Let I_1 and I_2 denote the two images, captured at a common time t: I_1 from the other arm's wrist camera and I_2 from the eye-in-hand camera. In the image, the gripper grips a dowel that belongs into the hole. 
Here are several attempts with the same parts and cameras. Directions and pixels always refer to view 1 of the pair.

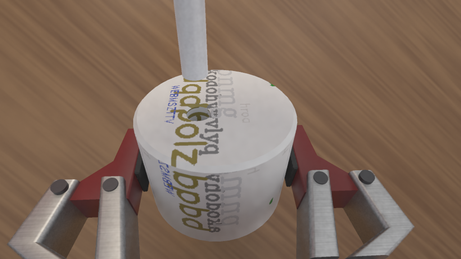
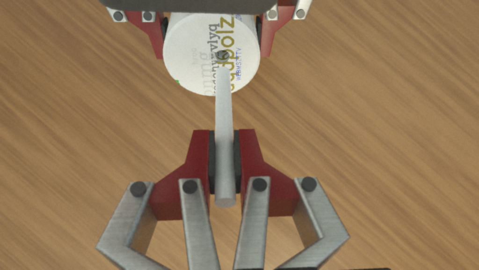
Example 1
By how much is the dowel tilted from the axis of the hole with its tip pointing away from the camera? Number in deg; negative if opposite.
0
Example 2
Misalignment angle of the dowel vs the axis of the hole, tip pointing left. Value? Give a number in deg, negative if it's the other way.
0
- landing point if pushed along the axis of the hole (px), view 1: x=198, y=111

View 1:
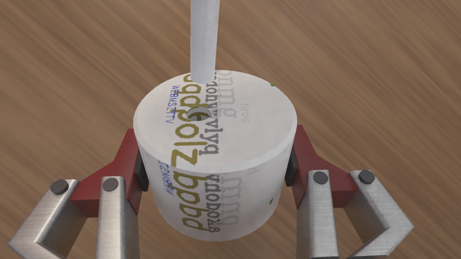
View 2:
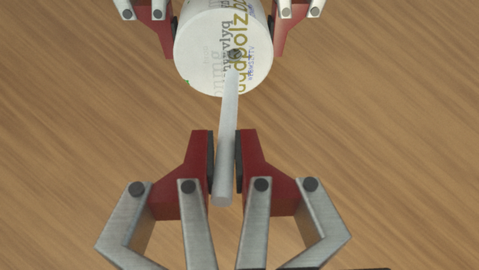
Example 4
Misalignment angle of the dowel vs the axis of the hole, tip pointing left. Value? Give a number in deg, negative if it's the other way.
5
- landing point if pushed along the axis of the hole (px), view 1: x=203, y=102

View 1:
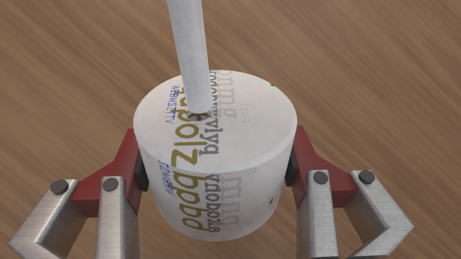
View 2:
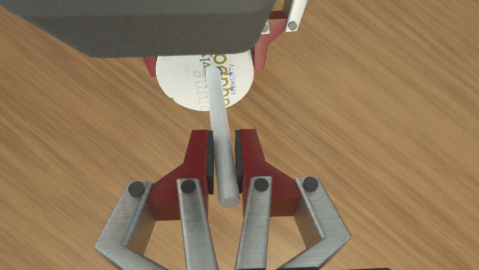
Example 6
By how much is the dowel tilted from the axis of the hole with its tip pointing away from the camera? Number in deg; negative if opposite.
-1
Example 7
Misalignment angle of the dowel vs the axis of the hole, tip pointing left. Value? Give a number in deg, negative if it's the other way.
-4
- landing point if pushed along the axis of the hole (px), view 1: x=201, y=122
